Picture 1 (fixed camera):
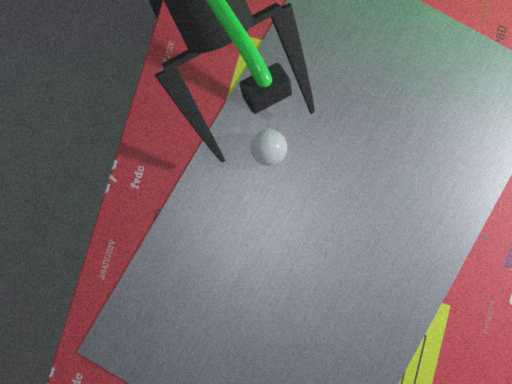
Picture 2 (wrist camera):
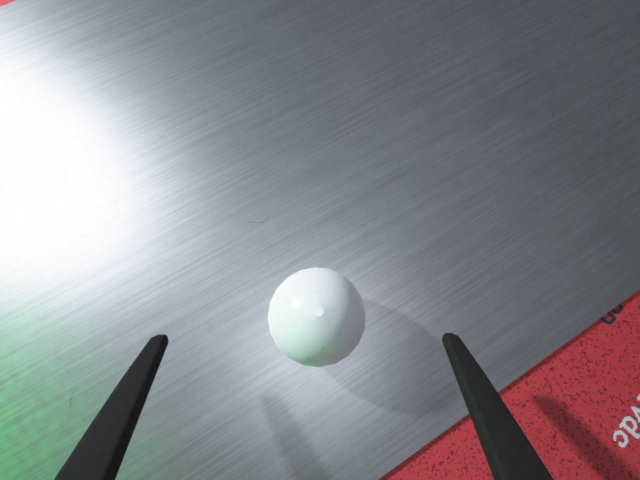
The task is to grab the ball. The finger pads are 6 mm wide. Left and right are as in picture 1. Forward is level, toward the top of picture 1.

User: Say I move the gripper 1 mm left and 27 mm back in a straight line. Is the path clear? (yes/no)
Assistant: yes
